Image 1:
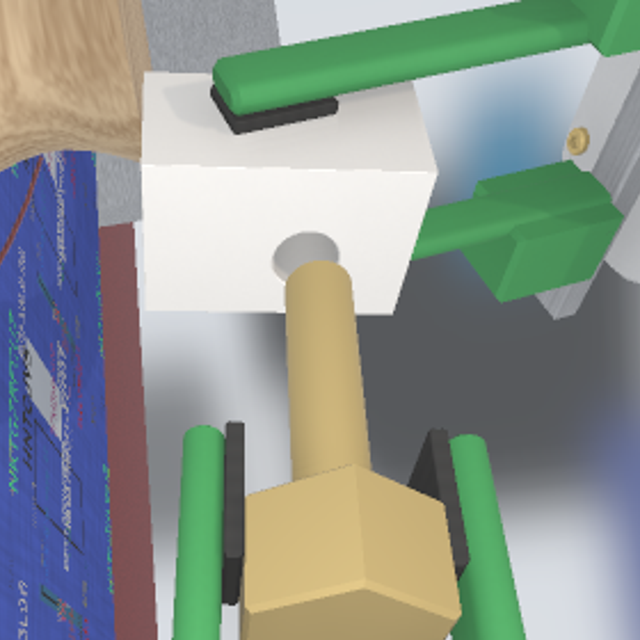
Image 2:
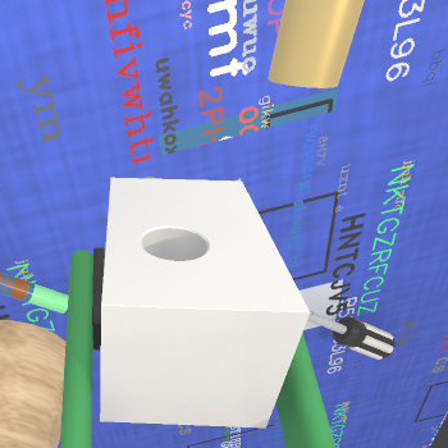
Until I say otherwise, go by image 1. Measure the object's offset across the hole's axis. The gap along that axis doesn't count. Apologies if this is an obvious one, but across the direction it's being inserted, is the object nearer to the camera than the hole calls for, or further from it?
nearer

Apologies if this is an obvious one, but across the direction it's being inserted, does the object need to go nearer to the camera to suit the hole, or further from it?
further

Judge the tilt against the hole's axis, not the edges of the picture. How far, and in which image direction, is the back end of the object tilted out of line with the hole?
3° to the left

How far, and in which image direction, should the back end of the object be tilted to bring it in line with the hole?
3° to the right

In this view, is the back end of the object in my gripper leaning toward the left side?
Yes

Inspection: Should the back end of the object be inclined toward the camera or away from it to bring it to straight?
The back end should be inclined 2° away from the camera.
